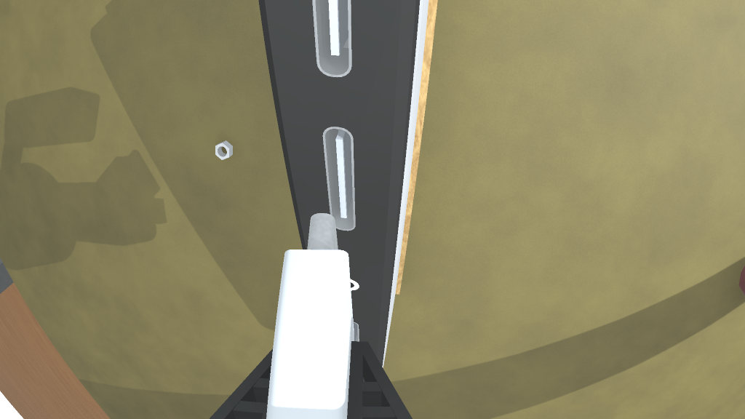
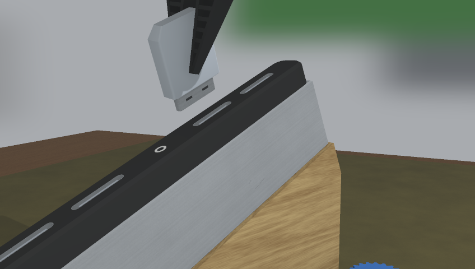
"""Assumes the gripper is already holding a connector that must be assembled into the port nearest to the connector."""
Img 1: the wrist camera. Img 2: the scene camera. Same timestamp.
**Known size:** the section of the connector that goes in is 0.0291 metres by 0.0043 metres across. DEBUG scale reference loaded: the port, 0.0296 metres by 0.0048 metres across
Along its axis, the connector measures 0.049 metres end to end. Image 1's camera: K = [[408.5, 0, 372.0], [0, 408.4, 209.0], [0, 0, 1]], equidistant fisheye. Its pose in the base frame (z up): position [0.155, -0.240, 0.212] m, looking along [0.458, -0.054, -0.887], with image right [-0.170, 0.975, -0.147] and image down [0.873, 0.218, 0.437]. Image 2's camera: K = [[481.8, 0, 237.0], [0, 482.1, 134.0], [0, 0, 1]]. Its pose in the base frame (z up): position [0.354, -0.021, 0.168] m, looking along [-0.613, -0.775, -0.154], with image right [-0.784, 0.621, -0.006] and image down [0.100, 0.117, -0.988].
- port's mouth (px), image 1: [340, 185]
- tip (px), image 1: [328, 258]
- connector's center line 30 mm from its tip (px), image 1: [320, 409]
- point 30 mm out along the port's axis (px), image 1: [301, 318]
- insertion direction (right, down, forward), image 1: [0.17, -0.76, 0.63]
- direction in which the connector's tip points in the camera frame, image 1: [-0.01, -0.77, 0.64]
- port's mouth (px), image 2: [212, 113]
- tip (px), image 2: [196, 99]
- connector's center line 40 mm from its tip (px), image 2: [179, 33]
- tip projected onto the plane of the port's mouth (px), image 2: [203, 119]
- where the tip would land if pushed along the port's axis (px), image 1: [342, 208]
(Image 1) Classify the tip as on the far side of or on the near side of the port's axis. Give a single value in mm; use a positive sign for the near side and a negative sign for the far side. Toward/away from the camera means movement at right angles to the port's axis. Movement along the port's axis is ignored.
-7
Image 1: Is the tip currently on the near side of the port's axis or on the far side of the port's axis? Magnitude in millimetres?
far side, 7 mm
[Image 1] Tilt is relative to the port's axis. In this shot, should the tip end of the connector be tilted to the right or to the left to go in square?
It should be tilted to the right.
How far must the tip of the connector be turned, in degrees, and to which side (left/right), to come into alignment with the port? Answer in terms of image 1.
10 degrees, right
